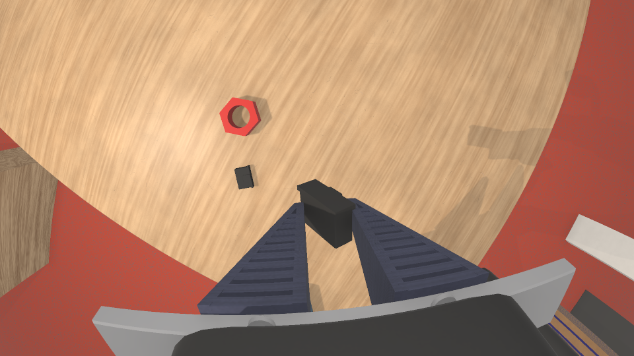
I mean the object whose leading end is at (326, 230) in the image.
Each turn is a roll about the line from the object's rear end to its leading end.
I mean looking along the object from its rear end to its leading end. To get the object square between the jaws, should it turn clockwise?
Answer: yes
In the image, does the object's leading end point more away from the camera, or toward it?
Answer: away
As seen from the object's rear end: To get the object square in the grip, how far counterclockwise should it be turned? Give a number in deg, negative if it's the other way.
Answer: -30
